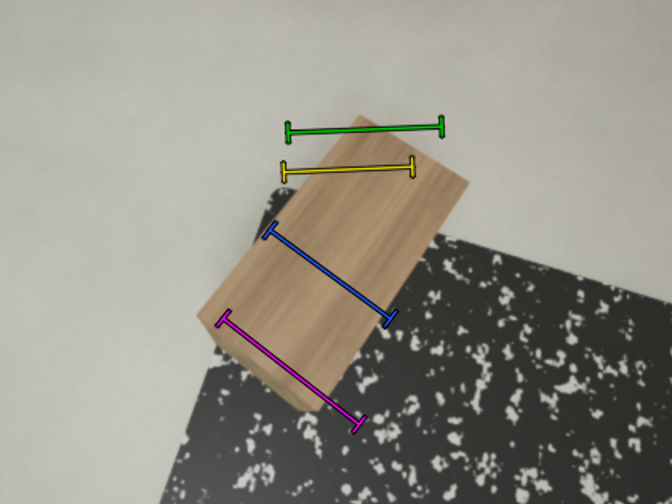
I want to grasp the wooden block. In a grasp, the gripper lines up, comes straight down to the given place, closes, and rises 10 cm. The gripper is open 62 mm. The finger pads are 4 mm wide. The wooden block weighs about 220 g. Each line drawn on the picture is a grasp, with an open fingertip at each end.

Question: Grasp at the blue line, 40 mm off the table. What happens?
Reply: It's held firmly, and lifts cleanly.
